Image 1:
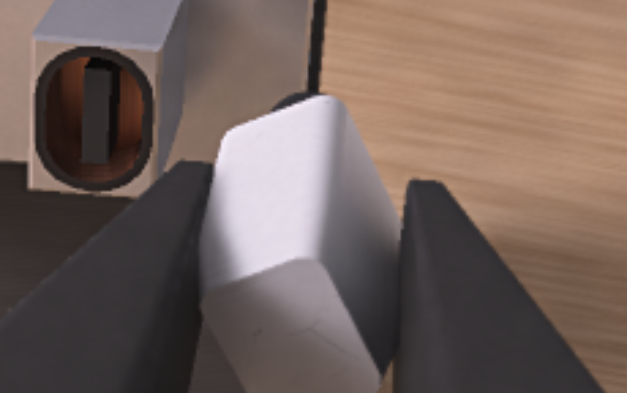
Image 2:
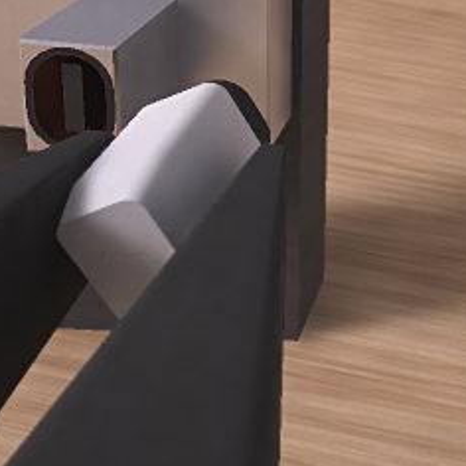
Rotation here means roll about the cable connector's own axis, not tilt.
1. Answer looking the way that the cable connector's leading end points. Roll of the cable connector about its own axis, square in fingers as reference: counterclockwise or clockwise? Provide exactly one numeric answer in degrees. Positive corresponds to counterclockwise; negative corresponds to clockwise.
29

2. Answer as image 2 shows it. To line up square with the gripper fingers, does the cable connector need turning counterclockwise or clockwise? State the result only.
clockwise

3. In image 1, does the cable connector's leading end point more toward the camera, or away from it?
away

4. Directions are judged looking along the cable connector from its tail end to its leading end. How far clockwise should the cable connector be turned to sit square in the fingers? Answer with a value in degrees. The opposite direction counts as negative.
29

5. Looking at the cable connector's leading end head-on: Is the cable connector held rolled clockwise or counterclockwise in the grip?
clockwise
